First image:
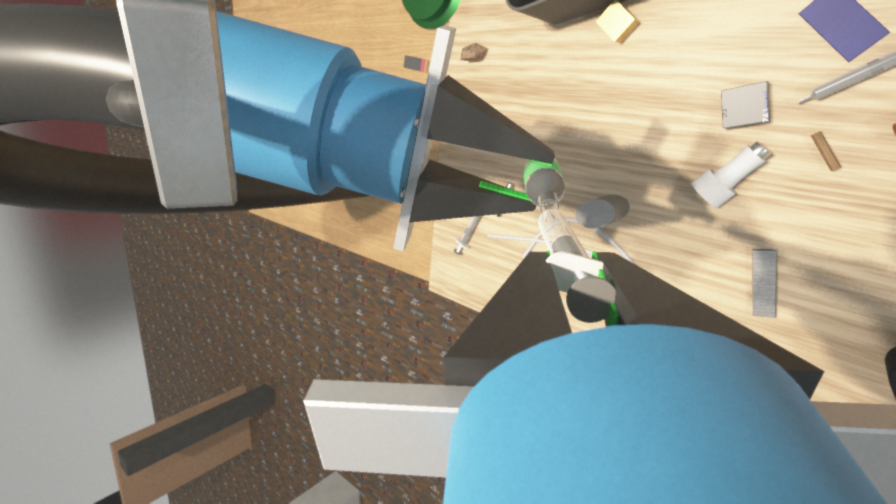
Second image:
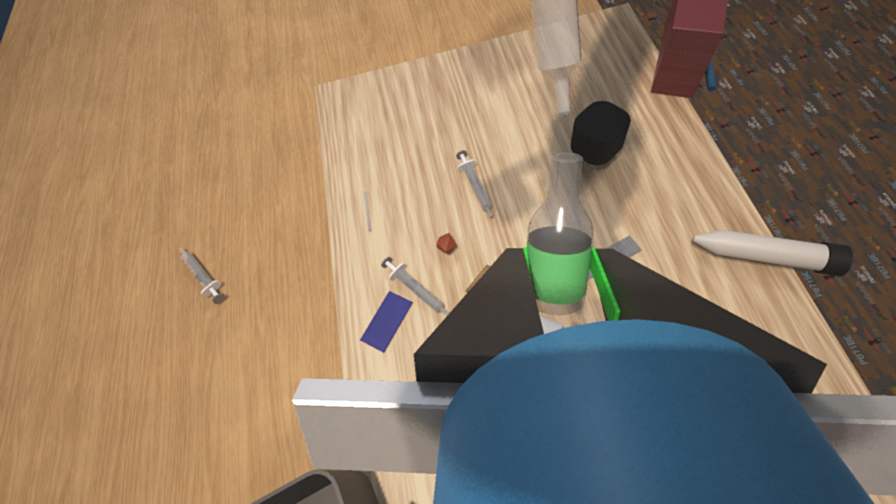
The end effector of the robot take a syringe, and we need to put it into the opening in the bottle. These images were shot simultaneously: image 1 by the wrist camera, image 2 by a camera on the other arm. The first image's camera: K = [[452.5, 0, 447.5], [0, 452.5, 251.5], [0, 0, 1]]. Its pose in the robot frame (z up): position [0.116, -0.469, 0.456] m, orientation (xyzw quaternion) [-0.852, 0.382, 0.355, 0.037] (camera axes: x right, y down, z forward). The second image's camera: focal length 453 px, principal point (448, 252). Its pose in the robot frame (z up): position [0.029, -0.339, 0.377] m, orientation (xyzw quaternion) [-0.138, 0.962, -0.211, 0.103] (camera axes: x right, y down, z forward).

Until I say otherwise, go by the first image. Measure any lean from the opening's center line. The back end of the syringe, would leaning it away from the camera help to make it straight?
Yes

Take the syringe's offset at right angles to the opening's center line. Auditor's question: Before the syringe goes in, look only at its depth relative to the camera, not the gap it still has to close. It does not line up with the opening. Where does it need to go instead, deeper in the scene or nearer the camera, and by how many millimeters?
Deeper in the scene, 3 mm

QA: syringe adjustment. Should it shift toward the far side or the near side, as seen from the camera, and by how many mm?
Far side, 3 mm
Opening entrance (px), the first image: (549, 207)
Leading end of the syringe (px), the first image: (547, 213)
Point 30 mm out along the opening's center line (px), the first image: (556, 240)
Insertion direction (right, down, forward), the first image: [0.10, -0.50, 0.86]
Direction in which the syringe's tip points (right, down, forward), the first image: [0.07, -0.34, 0.94]
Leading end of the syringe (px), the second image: (564, 113)
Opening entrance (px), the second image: (566, 156)
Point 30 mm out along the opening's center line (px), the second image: (578, 31)
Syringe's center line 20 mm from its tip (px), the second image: (556, 25)
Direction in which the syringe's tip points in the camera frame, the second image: [0.21, 0.86, 0.46]
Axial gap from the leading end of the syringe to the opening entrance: 12 mm
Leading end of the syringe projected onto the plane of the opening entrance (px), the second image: (560, 159)
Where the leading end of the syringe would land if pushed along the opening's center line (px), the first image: (544, 201)

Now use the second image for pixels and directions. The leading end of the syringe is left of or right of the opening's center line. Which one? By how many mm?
Left, 2 mm

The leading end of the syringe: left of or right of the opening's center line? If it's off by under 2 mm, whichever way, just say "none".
none
